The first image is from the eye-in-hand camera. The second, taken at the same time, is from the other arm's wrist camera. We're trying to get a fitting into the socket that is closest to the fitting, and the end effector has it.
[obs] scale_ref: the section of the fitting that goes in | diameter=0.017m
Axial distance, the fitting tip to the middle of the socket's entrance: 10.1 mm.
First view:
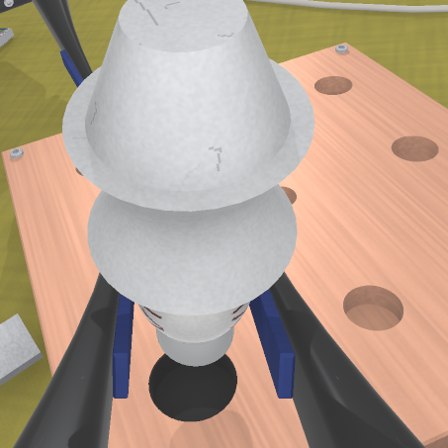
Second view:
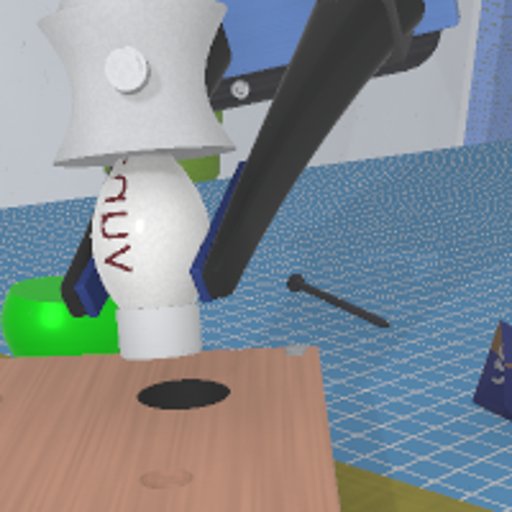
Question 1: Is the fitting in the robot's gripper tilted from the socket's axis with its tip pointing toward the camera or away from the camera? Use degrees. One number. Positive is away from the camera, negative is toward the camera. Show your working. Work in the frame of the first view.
If it were straight, the fitting would be seen about 39° from end-on
It's seen about 28° from end-on
Its tail end leans 39 - 28 = 11° toward the camera, so its tip points away from the camera
Answer: +11

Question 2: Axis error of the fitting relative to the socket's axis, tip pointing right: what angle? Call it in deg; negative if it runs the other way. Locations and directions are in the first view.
-4

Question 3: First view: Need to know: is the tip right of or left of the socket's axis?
Right

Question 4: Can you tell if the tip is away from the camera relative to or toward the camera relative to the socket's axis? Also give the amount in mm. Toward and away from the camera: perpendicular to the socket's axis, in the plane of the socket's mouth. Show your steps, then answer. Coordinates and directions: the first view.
The first view: tip at (194,331), socket at (192,380)
The second view: tip at (161,354), socket at (183,393)
Let g be the gap along the axis, d the offset away from the first view's camera, and s the offset to the right in the first view
s ≈ 2.7 mm
In the first view it looks 9.7 mm out along the axis: 0.57 g + 0.82 d - 0.01 s = 9.7
In the second view it looks 8.4 mm out along the axis: 0.95 g - 0.31 d + 0.09 s = 8.4
Solving: g = 10.2 mm, d = 4.8 mm
Answer: Away, 4.8 mm
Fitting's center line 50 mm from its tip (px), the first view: (189,180)
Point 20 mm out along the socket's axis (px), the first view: (179,322)
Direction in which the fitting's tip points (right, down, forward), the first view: [0.07, 0.70, 0.71]
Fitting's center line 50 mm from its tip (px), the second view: (139,98)
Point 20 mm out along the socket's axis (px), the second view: (177,301)
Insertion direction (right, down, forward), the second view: [0.06, 0.90, 0.43]
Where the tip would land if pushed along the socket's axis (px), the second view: (164,401)
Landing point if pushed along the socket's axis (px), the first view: (200,359)

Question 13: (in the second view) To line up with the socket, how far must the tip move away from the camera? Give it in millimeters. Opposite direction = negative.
+3.9

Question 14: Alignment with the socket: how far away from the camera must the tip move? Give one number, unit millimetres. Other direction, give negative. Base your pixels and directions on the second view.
+3.9

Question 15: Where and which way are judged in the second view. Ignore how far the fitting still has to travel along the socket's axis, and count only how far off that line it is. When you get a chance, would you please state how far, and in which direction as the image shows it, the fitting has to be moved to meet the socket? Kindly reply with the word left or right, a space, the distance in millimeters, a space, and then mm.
right 4.0 mm

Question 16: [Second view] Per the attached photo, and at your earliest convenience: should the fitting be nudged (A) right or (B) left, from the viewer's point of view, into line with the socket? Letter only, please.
A
